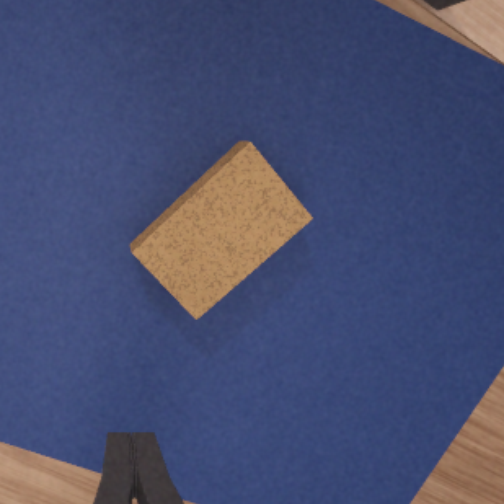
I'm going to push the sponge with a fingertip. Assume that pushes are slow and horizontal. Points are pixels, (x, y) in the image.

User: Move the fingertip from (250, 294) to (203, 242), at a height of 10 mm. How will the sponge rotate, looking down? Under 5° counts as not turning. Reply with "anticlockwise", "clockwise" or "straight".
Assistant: clockwise
